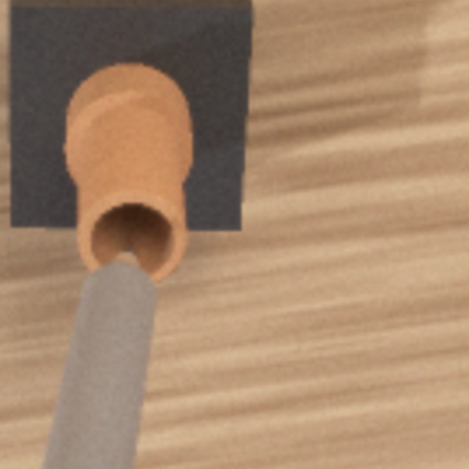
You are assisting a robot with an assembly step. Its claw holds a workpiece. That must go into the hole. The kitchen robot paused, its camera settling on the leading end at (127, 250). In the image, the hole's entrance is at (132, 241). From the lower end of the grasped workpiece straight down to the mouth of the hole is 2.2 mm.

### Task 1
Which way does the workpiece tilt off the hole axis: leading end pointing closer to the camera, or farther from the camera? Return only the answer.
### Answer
farther
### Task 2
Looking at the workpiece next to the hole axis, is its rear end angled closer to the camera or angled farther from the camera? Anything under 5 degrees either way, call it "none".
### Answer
none
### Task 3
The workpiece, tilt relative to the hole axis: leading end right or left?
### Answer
right
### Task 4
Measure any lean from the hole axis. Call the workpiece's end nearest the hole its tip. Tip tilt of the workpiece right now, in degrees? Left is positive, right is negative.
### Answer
-5°
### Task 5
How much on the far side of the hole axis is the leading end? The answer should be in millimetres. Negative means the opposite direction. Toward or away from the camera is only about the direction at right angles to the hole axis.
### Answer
0.2
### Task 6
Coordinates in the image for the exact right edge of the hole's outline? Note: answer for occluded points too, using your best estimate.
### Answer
(174, 239)
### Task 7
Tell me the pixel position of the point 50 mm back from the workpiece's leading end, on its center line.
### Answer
(90, 455)
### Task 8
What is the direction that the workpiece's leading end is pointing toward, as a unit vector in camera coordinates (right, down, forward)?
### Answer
[0.09, -0.44, 0.89]
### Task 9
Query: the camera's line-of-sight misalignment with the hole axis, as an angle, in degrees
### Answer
26 degrees
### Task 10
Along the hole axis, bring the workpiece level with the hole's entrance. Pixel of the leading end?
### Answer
(127, 242)
